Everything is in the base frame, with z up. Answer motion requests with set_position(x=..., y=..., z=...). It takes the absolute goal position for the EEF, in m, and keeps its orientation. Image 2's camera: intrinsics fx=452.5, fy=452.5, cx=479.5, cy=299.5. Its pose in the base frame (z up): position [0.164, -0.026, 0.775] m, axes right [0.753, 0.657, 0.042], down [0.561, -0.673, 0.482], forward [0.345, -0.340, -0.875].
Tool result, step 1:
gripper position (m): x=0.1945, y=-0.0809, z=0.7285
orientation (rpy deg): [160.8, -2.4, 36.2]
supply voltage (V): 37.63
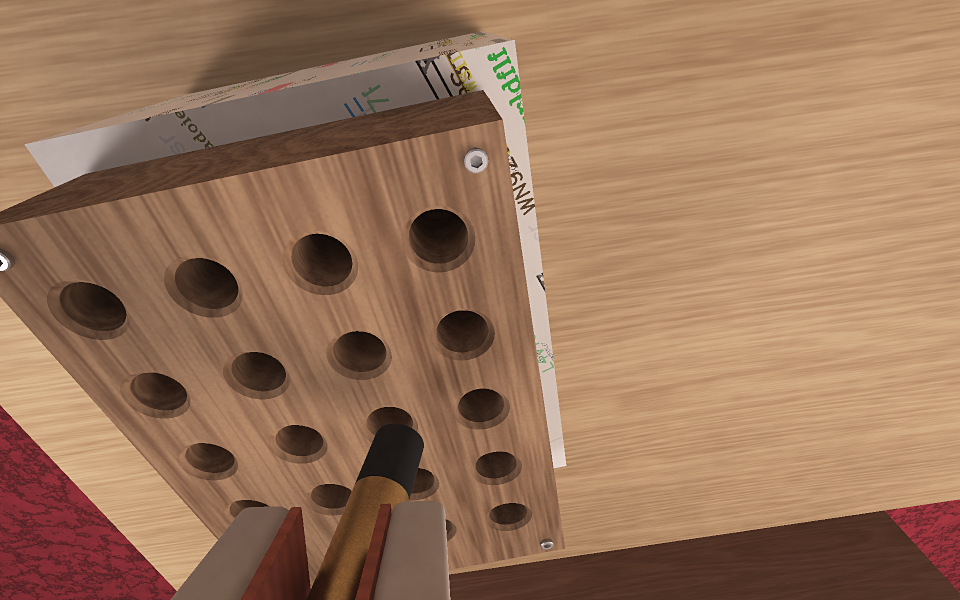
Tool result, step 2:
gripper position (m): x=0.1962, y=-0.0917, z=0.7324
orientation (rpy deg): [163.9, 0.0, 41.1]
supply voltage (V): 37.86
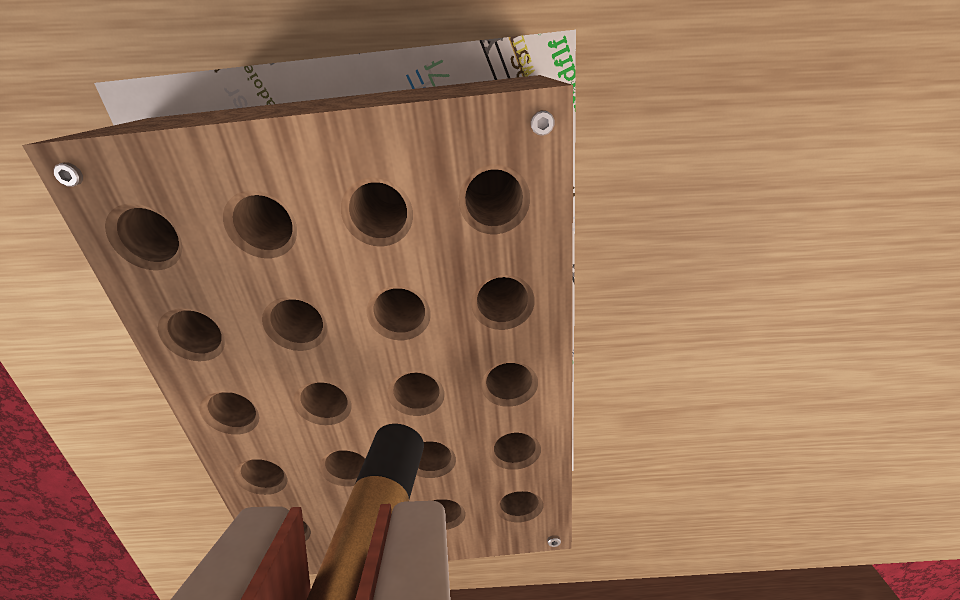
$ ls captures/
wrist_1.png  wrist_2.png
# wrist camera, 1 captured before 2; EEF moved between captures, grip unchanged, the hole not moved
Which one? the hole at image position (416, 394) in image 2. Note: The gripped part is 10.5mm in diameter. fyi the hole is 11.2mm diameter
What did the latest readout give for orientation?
[163.9, 0.0, 41.1]
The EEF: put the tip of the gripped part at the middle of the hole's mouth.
set_position(x=0.1979, y=-0.0903, z=0.7177)
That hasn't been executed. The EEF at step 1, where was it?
x=0.1945, y=-0.0809, z=0.7285
